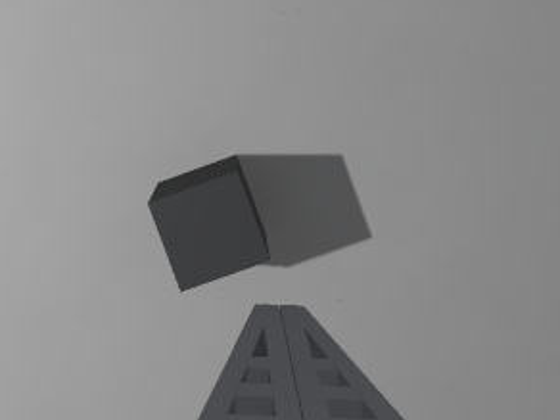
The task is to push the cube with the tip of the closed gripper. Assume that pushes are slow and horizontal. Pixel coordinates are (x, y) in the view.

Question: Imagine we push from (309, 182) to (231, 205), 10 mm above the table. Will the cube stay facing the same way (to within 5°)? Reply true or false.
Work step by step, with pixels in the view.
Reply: In the view, it goes mostly left.
The center of mass is at (210, 218). Projected to the push's height, it's at (211, 212).
The push's line passes through the center of mass.
Pushing left, through the center of mass, slides it with almost no turn.
Answer: true
